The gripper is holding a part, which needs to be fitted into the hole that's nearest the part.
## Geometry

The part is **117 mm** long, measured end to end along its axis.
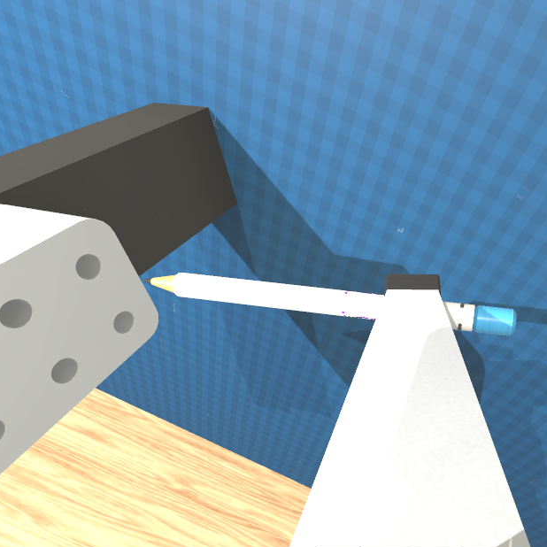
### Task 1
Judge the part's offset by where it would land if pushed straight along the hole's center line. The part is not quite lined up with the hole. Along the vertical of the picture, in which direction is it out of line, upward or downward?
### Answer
Downward

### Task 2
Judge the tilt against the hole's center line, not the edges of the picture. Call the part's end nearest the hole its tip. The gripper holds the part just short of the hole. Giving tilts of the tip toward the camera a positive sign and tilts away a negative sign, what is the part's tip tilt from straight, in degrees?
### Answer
+4.2°

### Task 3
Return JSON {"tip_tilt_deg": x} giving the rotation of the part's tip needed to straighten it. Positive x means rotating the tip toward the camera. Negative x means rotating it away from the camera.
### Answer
{"tip_tilt_deg": -4.2}

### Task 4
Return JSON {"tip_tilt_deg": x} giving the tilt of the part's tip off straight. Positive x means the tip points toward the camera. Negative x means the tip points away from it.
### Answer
{"tip_tilt_deg": 4.2}

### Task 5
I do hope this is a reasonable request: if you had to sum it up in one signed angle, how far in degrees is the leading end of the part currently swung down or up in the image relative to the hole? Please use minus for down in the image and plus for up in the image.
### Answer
-3.9°

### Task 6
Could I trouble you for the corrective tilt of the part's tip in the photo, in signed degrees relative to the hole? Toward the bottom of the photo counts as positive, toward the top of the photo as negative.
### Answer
-3.9°

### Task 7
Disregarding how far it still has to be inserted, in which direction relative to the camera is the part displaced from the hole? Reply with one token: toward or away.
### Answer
away

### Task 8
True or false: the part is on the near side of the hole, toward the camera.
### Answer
False

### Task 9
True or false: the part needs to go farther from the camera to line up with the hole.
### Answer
False
